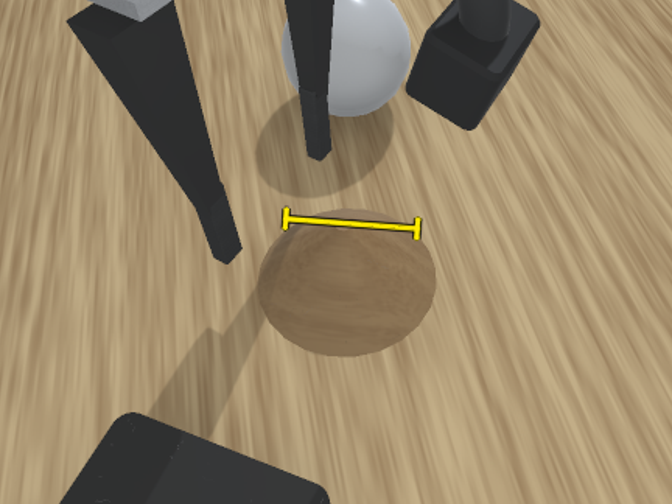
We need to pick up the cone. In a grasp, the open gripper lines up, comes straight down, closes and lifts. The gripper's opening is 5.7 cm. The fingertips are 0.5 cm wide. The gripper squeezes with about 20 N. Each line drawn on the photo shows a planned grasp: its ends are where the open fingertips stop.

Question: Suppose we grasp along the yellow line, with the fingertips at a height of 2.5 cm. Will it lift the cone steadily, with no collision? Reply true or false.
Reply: false
